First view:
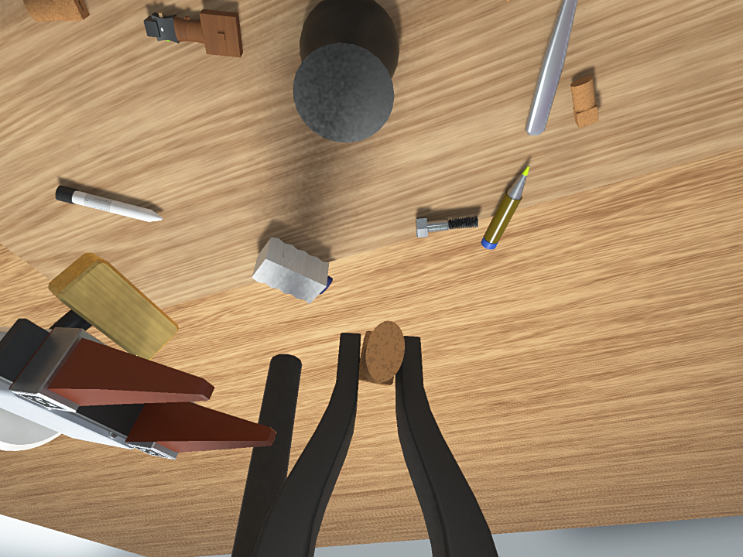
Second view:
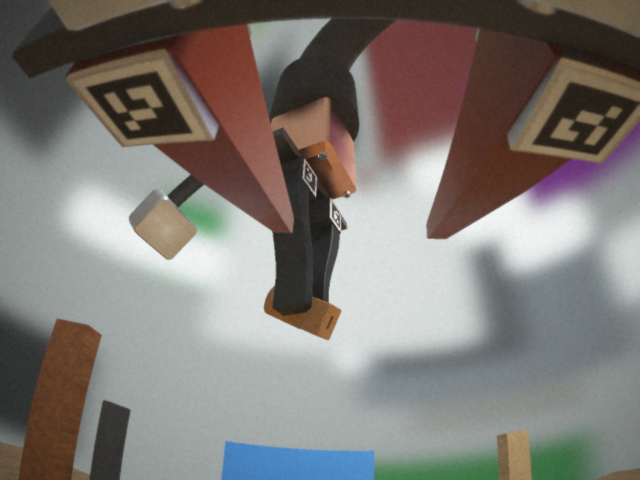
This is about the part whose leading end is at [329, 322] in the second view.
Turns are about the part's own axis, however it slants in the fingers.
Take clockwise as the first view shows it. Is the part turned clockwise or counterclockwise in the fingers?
clockwise

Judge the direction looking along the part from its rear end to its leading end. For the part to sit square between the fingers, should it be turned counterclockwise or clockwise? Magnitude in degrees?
counterclockwise, 8°

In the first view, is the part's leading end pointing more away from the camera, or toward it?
away

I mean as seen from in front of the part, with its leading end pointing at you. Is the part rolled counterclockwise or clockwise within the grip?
counterclockwise
